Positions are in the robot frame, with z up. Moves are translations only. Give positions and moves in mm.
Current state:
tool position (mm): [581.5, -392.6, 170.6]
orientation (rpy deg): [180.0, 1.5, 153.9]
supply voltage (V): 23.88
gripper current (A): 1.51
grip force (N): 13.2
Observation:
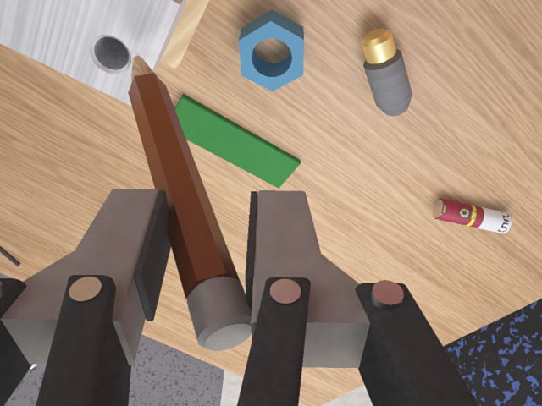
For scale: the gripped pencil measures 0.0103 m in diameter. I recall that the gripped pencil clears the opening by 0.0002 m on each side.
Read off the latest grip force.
13.2 N
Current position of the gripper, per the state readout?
[581.5, -392.6, 170.6]
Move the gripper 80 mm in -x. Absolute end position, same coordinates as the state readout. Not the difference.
[501.5, -392.6, 170.6]
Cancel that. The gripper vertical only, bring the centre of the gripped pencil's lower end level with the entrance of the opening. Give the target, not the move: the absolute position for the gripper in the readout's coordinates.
[581.5, -392.6, 166.4]
